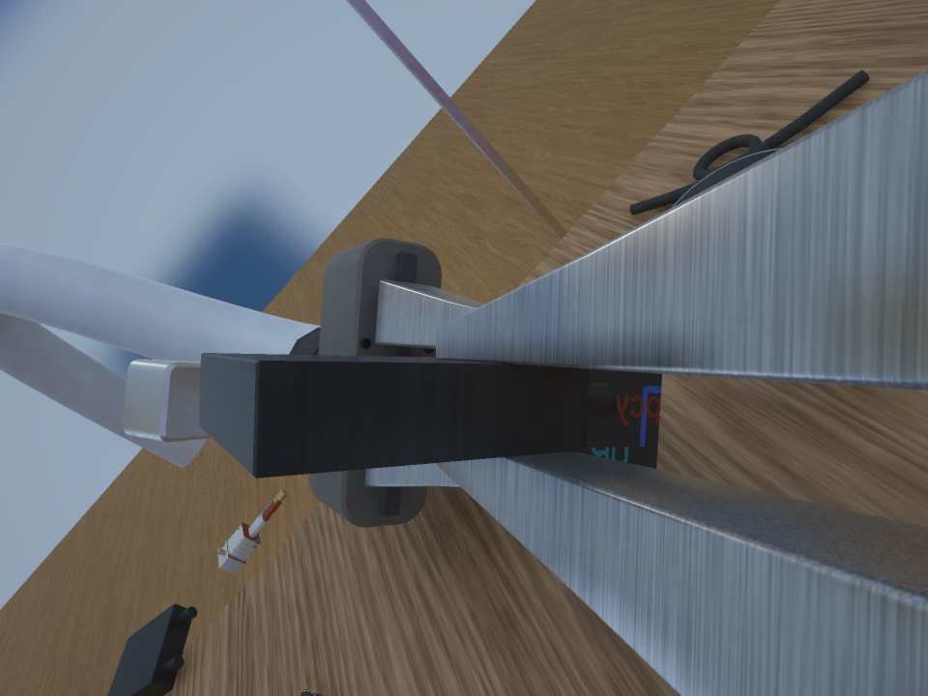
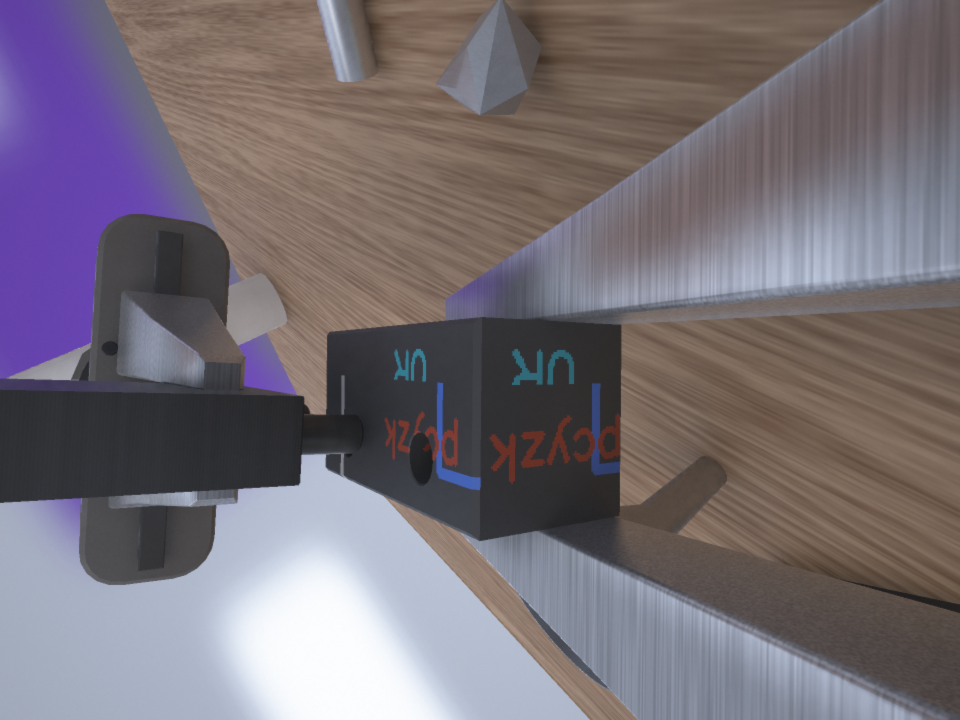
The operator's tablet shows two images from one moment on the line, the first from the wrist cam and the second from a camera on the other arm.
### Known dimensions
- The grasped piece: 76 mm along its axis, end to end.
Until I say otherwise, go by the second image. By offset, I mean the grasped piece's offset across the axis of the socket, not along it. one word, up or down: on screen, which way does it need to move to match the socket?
down
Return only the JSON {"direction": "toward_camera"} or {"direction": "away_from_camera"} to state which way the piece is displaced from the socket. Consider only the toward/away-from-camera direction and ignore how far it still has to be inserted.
{"direction": "away_from_camera"}
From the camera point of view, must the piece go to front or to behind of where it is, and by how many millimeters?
To front, 26.1 mm
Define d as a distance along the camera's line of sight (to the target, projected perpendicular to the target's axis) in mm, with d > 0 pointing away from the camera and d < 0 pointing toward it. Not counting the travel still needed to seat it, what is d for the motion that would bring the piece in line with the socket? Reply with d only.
-26.1
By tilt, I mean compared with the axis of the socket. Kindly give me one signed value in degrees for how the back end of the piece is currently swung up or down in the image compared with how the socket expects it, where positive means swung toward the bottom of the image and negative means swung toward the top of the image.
-3°
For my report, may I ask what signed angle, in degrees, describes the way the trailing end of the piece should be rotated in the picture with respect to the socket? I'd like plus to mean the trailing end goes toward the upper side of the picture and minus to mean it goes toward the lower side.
-3°
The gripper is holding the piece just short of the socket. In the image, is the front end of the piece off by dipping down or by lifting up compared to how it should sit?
down
